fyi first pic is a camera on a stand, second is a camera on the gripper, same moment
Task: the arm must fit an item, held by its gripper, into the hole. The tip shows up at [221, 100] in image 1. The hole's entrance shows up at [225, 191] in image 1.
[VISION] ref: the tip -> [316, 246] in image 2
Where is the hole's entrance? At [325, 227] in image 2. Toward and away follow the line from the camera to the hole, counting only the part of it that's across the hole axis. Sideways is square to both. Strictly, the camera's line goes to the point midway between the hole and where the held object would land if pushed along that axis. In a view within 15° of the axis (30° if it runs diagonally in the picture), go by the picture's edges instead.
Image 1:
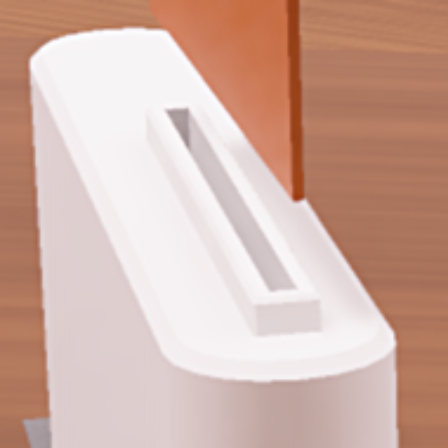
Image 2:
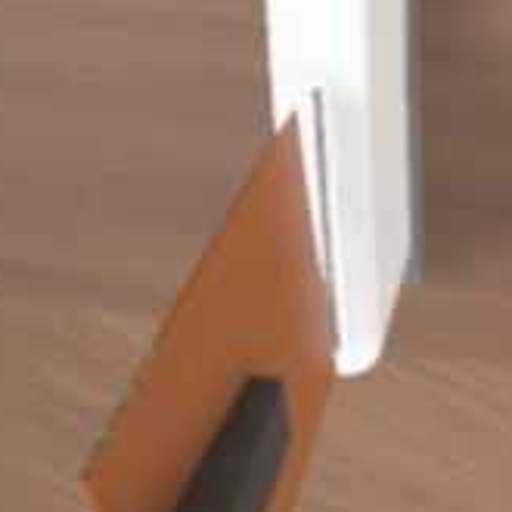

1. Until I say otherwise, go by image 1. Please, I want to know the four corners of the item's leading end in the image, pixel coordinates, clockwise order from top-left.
[153, 17], [163, 16], [300, 196], [288, 198]

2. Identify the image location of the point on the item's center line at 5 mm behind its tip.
[218, 38]

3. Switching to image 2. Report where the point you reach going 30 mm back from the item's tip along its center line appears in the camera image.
[272, 351]

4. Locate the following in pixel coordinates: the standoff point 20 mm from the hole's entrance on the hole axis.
[299, 285]

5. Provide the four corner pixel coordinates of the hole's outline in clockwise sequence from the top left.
[310, 86], [322, 86], [342, 351], [331, 350]

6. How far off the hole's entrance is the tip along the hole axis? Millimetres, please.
7.4 mm

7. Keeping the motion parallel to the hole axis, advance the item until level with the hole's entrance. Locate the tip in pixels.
[325, 226]

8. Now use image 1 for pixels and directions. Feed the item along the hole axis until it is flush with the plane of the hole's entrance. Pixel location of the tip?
[224, 190]

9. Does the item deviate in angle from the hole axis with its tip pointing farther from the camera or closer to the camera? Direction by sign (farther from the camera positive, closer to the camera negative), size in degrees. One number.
2

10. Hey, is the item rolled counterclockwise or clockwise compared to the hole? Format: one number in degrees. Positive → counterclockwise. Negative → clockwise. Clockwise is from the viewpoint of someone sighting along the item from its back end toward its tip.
3
